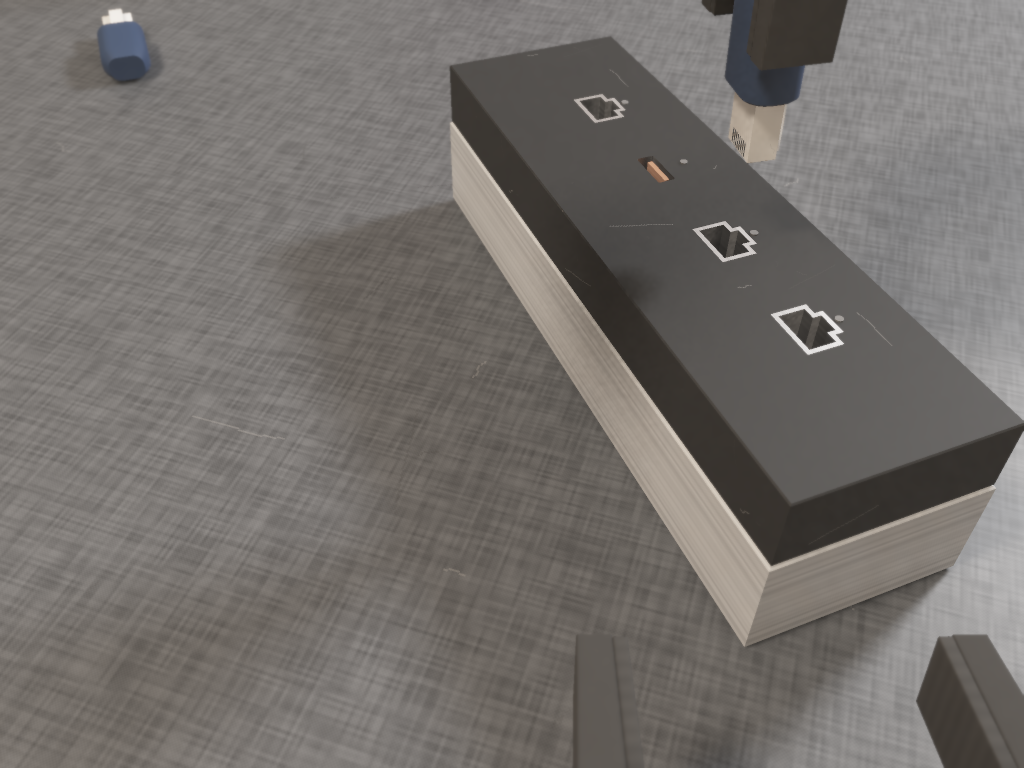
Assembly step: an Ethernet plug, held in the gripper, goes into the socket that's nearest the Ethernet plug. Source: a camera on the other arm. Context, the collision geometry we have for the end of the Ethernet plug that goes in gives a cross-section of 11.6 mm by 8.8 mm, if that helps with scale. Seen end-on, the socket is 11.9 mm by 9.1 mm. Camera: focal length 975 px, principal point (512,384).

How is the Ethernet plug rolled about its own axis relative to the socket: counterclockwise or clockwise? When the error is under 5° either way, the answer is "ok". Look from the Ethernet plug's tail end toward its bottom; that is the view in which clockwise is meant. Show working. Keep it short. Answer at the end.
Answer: Across its bottom, its midline runs from (732,151) to (769,146)
Matched to the socket, that would run from (734,153) to (767,145)
So it's rolled about 11° clockwise
=> clockwise

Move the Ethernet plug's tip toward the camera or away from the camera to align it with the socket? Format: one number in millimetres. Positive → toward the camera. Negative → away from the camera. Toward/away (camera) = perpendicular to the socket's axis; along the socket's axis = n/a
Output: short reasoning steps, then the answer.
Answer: Bottom at (751,149), socket at (724,241)
Gap along the axis ≈ 24.4 mm
Pushed straight in, it lands at (733,237)
Its miss has a component of 5.2 px away from the camera
Scale that way ≈ 2.4 px/mm
Offset = 5.2 / 2.4 = 2.2 mm
=> +2.2

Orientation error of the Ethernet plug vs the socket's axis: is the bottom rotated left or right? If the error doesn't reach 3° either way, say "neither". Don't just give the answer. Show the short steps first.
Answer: Bottom at (751,149)
10 mm back along its center line: (757,108)
If it were straight, that would be at (759,108)
The difference has a component of 1.7 px left
At about 4.66 px/mm, that's 1.7 / 4.66 = 0.4 mm
Its tail end leans asin(0.4 / 10) = 2° that way, so its bottom points right
=> neither

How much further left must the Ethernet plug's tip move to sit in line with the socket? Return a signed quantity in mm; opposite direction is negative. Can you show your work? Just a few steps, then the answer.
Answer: Bottom at (751,149), socket at (724,241)
Gap along the axis ≈ 24.4 mm
Pushed straight in, it lands at (733,237)
Its miss has a component of 8.6 px right
Scale that way ≈ 4.19 px/mm
Offset = 8.6 / 4.19 = 2.1 mm
=> +2.1
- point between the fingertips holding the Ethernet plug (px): (763,30)
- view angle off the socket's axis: 55°
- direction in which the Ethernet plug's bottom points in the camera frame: [0.03, 0.73, 0.69]
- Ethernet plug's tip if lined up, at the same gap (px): (741,152)
